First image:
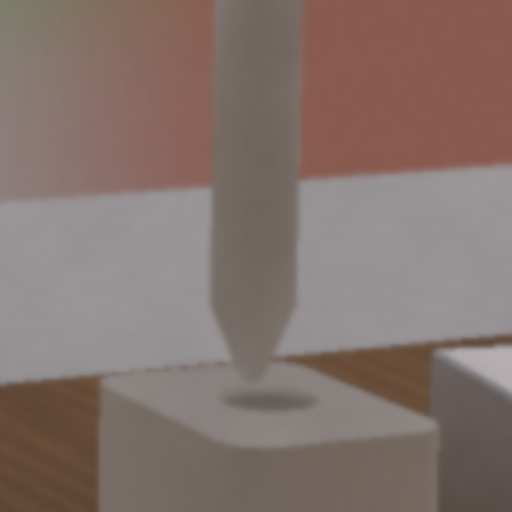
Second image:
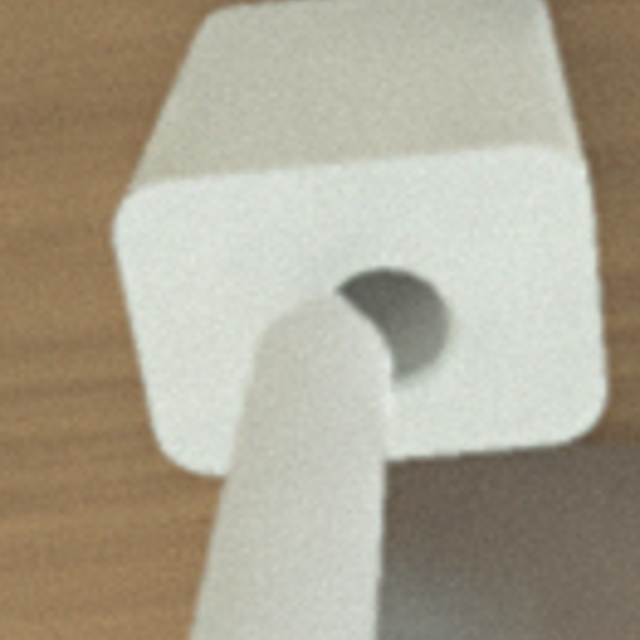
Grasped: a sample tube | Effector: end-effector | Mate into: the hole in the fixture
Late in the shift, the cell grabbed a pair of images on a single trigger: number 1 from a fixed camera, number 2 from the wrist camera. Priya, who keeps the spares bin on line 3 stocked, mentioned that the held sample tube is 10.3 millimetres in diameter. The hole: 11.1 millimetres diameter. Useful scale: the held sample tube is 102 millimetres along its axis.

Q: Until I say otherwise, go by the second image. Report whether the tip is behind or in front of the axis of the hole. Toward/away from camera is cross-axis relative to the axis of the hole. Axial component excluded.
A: in front
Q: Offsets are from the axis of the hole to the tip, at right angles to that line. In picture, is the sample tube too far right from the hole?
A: No
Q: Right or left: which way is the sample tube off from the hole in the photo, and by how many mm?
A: Left, 4.7 mm
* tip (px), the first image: [251, 380]
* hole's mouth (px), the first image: [267, 398]
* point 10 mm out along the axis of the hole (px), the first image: [269, 317]
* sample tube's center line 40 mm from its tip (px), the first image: [258, 48]
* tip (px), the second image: [329, 305]
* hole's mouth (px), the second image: [384, 329]
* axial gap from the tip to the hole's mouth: 3.4 mm
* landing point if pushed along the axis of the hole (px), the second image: [332, 286]
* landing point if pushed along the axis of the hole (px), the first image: [250, 409]
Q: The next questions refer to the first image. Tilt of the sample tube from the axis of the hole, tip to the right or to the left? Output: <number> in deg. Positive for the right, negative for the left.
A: -0.2
